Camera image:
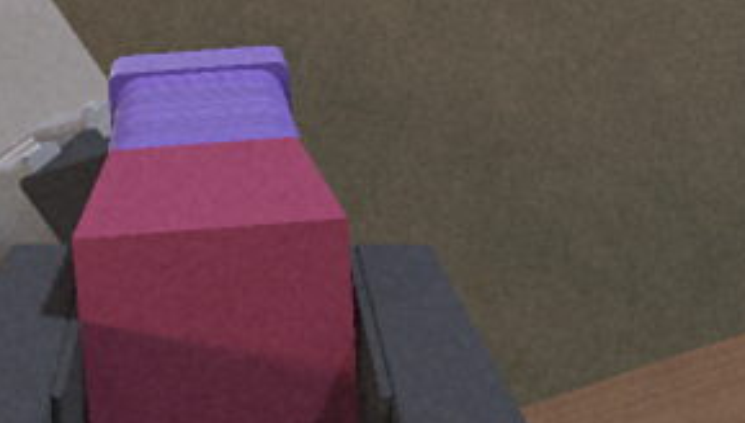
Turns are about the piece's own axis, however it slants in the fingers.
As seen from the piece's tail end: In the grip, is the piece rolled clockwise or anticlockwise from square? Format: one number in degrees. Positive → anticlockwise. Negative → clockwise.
4

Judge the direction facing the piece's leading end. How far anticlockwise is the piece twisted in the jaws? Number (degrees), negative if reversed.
-4

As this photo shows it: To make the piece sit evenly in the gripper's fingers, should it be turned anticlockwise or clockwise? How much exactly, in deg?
clockwise, 4°
